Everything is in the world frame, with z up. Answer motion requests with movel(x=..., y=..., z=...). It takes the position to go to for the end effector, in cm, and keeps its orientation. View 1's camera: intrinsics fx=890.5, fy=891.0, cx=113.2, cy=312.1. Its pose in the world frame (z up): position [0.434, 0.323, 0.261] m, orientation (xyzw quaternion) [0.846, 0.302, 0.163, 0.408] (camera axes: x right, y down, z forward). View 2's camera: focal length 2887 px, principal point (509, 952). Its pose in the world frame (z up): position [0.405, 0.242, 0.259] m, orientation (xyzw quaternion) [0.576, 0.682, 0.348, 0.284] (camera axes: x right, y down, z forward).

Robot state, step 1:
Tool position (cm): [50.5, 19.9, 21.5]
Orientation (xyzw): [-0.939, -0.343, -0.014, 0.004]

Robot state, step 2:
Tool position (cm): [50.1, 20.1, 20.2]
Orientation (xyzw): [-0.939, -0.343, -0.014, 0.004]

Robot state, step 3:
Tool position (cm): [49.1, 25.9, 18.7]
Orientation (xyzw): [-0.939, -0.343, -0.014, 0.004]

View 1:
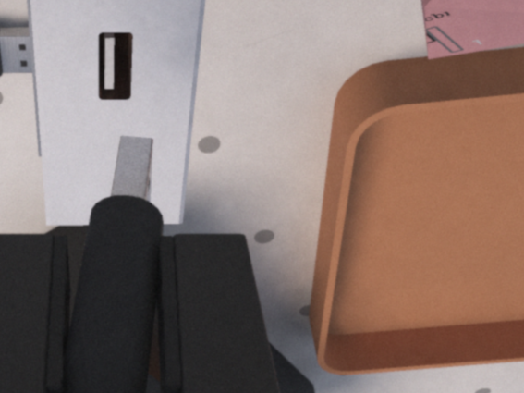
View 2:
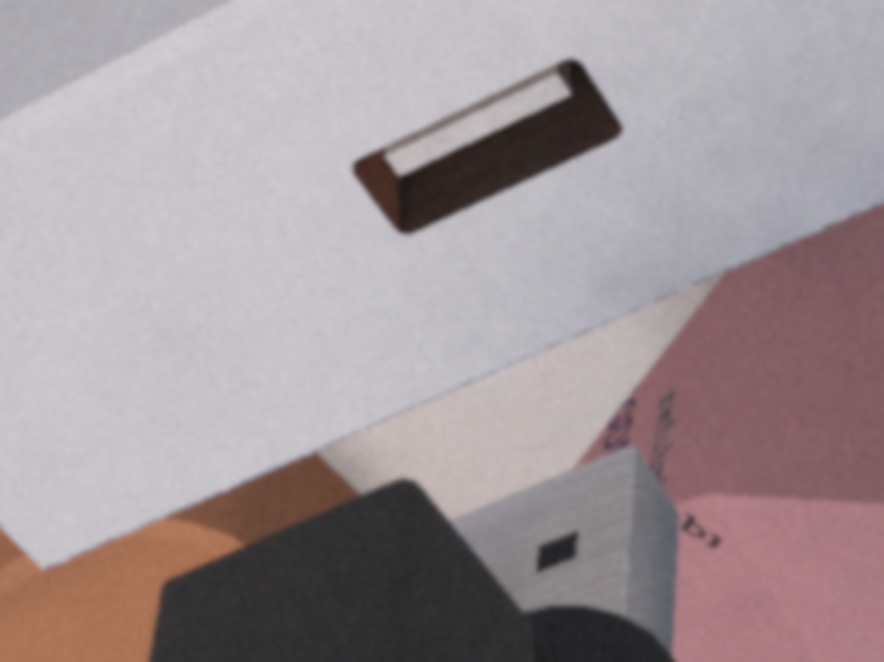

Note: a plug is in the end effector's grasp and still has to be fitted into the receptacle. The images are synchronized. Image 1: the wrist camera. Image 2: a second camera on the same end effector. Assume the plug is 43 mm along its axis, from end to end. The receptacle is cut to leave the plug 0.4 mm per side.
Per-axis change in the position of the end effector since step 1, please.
[-1.4, 6.0, -2.8]

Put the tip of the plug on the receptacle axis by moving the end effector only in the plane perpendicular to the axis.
movel(x=49.0, y=25.7, z=18.7)

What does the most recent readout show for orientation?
[-0.939, -0.343, -0.014, 0.004]
